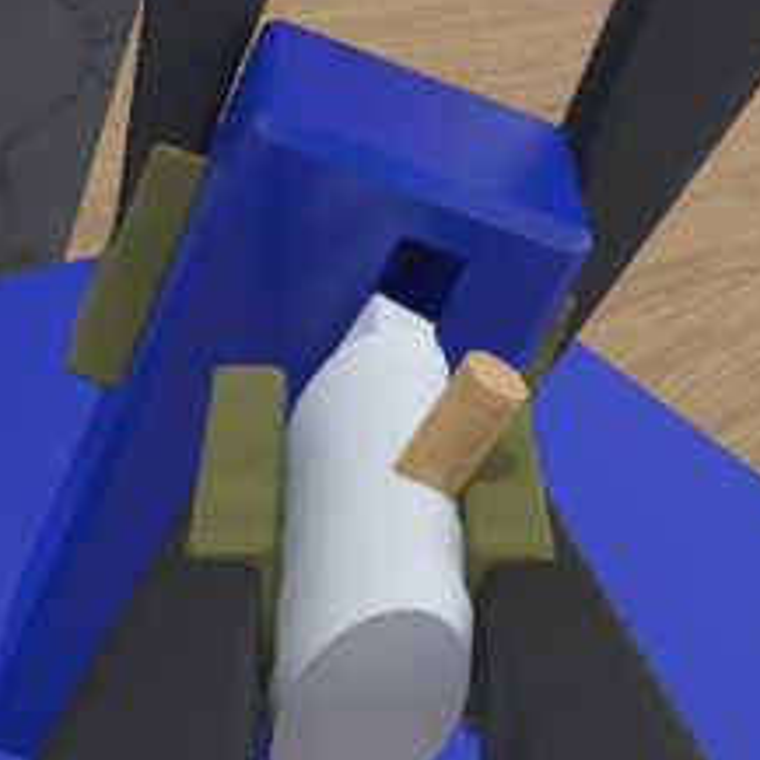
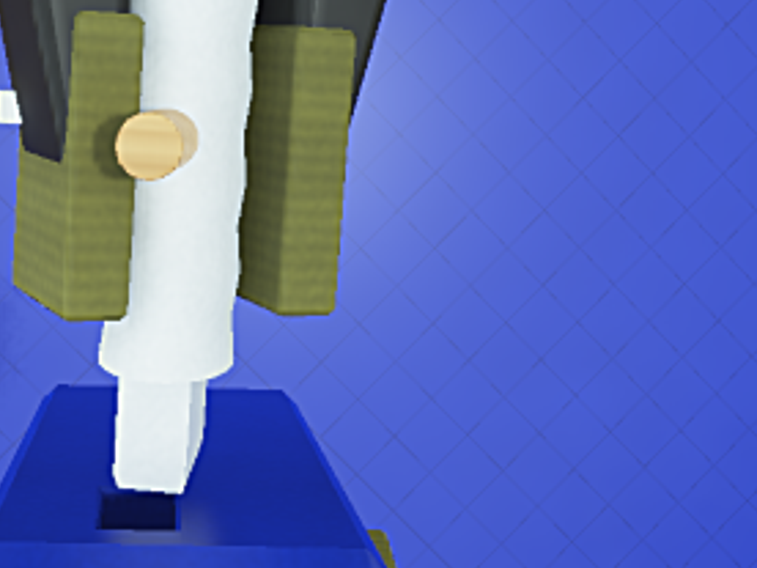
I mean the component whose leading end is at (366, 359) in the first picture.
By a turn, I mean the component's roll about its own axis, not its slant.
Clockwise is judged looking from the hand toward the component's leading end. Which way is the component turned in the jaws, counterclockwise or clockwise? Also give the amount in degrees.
clockwise, 30 degrees
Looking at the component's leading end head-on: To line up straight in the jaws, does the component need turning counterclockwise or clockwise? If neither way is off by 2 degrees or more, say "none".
clockwise
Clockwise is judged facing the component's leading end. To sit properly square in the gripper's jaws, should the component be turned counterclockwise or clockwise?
clockwise
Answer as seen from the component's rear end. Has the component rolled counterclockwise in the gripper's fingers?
no
